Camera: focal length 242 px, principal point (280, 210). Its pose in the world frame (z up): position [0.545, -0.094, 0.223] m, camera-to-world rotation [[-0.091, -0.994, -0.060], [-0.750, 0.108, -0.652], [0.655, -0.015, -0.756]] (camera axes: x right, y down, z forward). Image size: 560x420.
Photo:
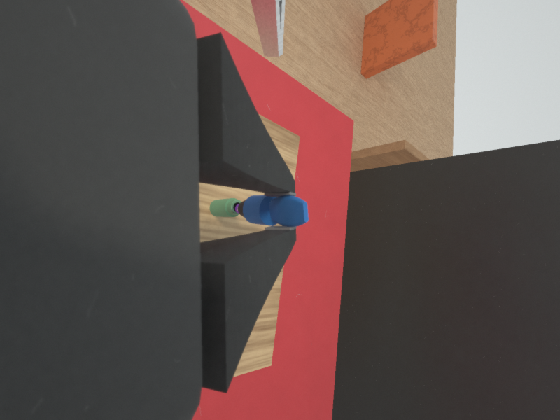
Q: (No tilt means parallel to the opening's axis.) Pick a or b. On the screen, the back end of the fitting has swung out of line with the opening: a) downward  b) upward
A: a
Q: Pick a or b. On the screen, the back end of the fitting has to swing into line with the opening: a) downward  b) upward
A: b
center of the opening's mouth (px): (237, 207)
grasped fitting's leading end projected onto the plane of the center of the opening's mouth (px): (237, 208)
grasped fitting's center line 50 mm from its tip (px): (276, 210)
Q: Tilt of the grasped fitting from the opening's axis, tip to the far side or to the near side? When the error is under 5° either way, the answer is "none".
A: none
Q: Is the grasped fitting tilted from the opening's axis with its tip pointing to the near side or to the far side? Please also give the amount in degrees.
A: 0°
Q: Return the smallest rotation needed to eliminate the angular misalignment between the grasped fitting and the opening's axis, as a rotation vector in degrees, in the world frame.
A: [0, 3, 0]
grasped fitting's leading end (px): (239, 208)
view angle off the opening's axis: 31°
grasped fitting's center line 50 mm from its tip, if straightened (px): (276, 207)
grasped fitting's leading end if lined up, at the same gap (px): (239, 207)
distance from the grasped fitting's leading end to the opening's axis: 1.3 mm
